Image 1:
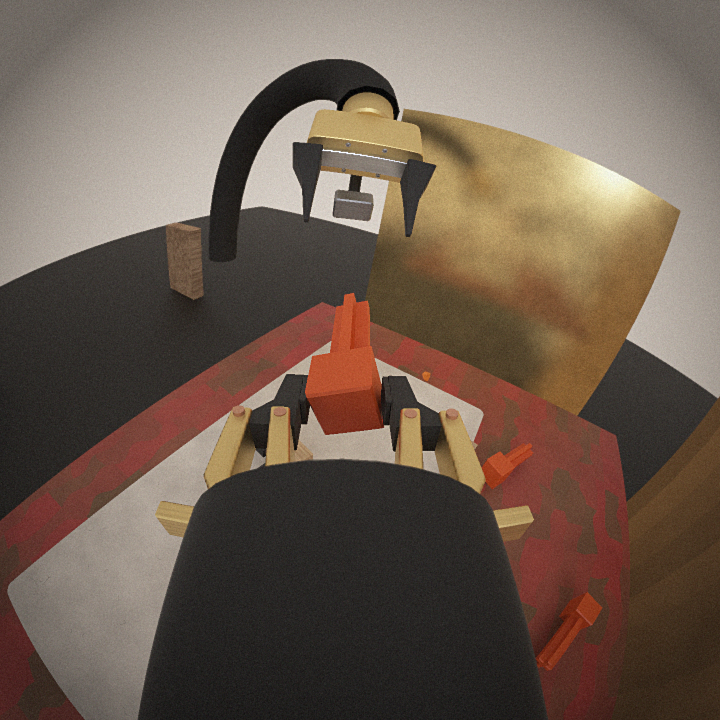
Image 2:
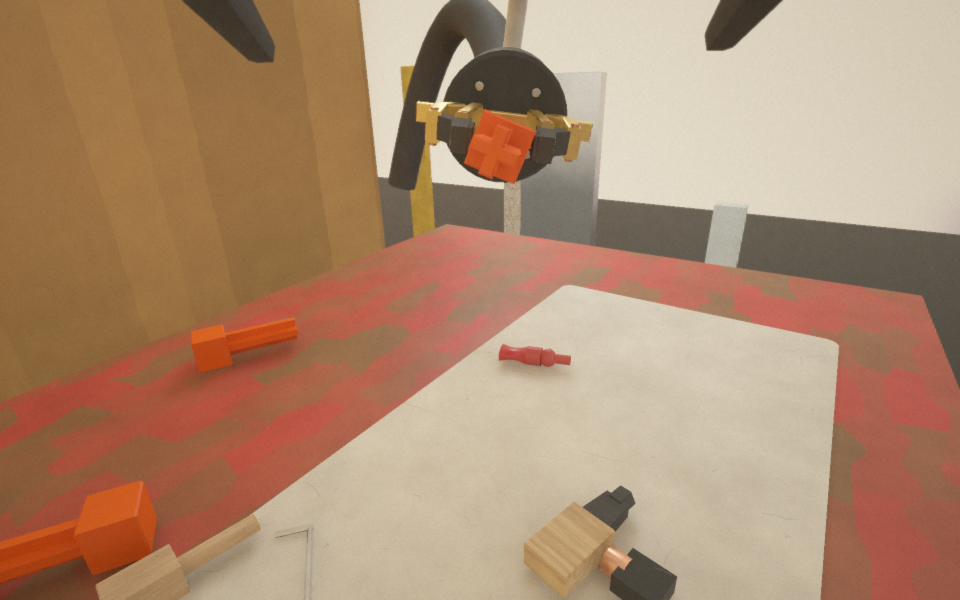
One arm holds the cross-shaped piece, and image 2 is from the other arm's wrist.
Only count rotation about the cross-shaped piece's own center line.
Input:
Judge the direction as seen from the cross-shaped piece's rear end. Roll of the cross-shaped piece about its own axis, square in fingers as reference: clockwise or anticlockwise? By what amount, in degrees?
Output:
15.1° anticlockwise
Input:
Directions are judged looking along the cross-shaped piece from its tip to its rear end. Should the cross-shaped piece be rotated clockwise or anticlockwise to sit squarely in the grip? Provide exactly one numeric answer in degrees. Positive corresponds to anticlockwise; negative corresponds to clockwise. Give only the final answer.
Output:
15.1
